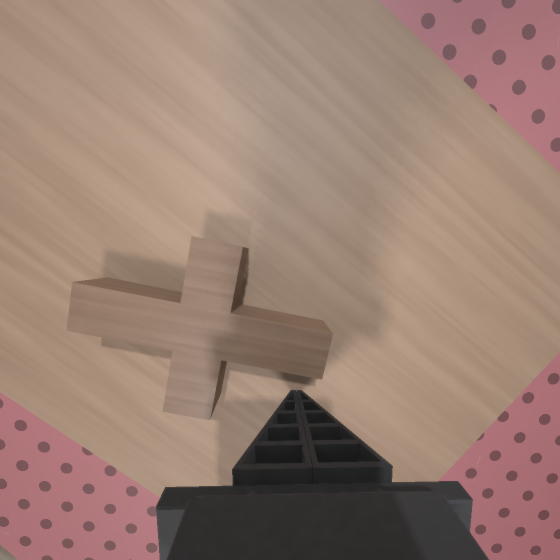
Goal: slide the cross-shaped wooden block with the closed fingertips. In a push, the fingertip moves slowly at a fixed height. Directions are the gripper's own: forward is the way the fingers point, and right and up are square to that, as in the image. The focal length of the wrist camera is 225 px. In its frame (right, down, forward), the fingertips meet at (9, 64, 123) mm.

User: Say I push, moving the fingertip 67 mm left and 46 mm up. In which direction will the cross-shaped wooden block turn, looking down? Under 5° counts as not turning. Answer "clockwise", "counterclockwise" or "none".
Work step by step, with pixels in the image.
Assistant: The push goes from (296, 397) to (168, 316).
In the image, it goes mostly left.
The center of mass is at (208, 325).
The push's line passes below the center of mass.
Pushing left, below the center of mass, turns it clockwise.
Answer: clockwise
